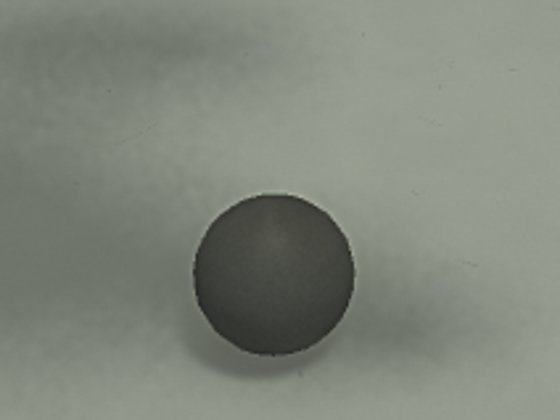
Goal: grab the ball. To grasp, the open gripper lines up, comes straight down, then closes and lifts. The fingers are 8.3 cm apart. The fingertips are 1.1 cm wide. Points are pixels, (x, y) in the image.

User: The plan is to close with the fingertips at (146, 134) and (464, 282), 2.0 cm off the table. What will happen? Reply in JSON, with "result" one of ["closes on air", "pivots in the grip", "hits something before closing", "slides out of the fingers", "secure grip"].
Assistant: {"result": "slides out of the fingers"}
